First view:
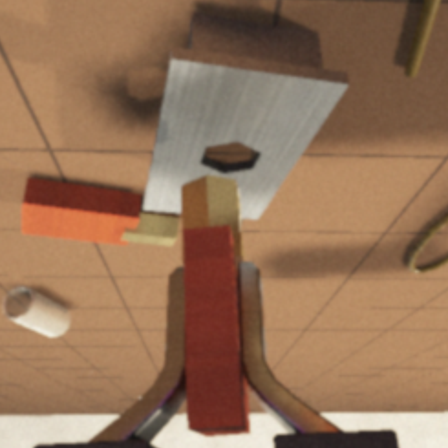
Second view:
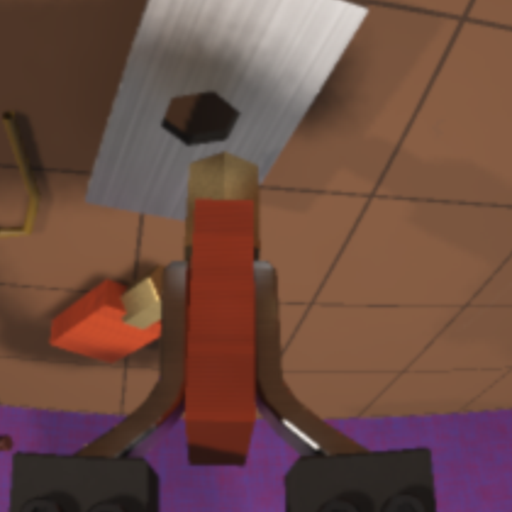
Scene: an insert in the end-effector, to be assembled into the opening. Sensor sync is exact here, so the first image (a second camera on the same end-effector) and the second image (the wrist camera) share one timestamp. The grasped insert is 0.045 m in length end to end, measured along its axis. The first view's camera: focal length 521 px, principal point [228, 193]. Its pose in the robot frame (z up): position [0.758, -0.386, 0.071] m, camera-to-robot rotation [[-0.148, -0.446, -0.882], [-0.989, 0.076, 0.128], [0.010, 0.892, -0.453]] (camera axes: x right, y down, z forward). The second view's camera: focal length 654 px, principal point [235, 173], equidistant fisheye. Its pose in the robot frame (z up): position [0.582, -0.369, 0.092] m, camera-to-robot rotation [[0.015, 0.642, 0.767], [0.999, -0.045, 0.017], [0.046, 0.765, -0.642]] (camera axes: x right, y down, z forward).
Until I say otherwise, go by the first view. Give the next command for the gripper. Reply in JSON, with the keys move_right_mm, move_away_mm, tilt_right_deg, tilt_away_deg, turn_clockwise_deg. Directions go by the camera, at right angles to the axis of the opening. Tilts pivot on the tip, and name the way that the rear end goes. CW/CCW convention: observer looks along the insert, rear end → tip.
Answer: {"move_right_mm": 4.1, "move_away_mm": 3.4, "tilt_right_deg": -3, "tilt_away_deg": 1, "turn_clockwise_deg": 18}
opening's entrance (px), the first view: [230, 158]
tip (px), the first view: [210, 189]
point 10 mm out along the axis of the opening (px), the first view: [230, 199]
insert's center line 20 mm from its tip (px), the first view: [215, 284]
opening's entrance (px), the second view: [200, 119]
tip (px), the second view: [223, 175]
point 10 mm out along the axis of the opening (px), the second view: [200, 164]
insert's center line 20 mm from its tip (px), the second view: [221, 281]
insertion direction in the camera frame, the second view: [-0.05, -0.77, 0.64]
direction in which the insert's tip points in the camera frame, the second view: [0.01, -0.77, 0.63]
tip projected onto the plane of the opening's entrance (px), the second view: [221, 134]
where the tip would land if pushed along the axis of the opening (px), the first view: [211, 150]
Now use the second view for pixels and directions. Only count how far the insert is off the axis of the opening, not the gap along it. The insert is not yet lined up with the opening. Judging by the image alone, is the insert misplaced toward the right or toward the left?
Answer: Toward the right
